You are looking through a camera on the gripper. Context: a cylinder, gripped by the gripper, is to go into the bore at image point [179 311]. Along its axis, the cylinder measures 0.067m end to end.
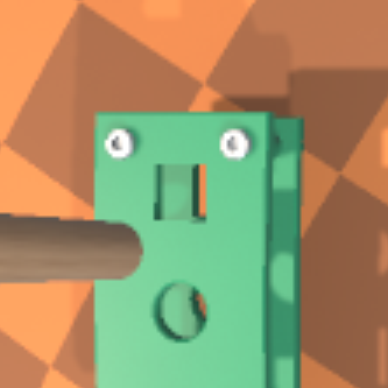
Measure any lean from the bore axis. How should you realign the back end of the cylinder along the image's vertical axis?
Tilt it down

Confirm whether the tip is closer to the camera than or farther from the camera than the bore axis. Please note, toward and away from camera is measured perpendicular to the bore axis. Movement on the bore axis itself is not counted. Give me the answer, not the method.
Closer

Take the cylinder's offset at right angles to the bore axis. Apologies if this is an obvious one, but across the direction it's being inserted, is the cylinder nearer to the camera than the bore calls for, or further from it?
nearer

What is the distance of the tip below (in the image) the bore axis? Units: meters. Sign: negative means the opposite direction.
-0.012

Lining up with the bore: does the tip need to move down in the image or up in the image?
Down

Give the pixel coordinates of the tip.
[117, 250]

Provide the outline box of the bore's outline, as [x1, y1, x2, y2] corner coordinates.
[154, 283, 205, 340]

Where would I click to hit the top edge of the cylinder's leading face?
[112, 222]

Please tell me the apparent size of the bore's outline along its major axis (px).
57

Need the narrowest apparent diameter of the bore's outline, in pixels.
51

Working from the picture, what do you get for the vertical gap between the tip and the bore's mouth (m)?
0.031

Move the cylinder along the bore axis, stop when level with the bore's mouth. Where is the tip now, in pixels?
[191, 238]

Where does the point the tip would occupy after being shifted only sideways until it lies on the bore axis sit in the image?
[105, 336]

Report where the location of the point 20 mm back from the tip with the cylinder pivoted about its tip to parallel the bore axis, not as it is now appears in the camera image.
[54, 261]
